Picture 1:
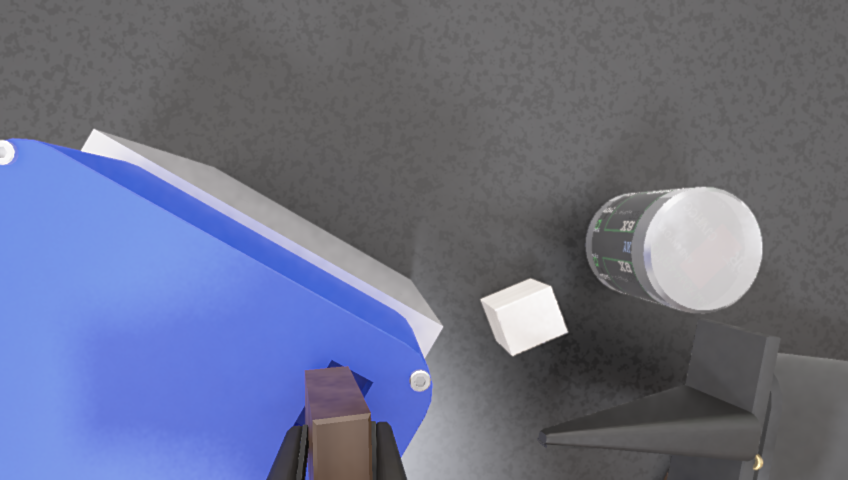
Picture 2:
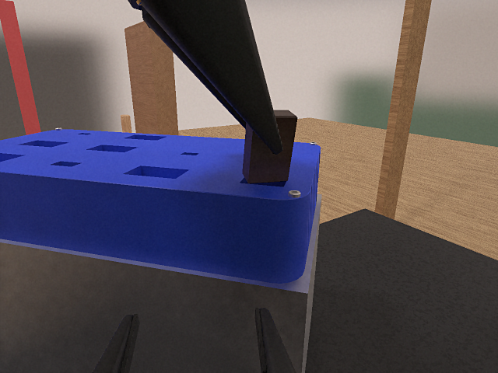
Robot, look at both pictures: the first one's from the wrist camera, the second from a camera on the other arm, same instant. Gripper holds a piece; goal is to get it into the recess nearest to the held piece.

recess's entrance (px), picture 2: (263, 181)
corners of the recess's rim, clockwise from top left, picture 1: (331, 359), (373, 382), (329, 457), (287, 435)
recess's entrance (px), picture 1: (330, 408)
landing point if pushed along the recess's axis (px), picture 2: (264, 180)
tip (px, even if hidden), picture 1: (327, 408)
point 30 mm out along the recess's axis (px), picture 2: (265, 110)
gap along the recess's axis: 1 mm
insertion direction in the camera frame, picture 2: [-0.01, 0.94, 0.33]

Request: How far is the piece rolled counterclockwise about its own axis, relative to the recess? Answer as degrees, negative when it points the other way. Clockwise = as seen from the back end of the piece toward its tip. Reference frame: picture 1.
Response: 31.1
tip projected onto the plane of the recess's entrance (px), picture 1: (327, 406)
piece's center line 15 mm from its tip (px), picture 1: (334, 437)

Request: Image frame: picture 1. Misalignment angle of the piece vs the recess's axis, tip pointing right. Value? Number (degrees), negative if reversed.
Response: -9.2

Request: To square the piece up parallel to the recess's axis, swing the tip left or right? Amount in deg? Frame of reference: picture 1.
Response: 9.2° right

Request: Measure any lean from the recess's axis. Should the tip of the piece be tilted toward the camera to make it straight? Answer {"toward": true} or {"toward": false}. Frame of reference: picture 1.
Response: {"toward": true}

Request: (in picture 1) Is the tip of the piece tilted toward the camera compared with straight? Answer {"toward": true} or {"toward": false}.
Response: {"toward": false}
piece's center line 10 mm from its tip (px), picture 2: (267, 157)
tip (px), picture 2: (264, 178)
